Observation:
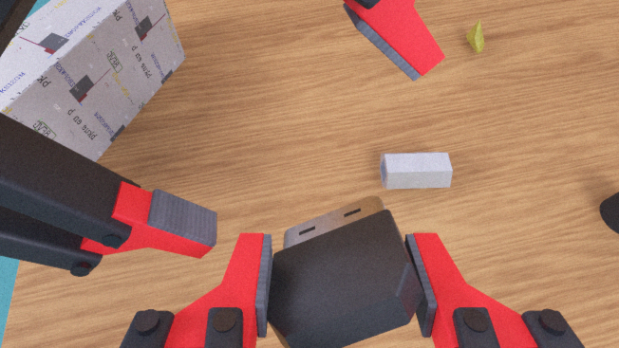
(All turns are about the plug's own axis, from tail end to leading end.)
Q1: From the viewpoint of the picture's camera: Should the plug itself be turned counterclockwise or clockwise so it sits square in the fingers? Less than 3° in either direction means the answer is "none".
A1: Clockwise

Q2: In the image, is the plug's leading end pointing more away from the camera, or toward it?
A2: Away

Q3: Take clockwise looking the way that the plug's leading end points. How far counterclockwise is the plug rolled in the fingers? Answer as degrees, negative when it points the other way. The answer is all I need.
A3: 25
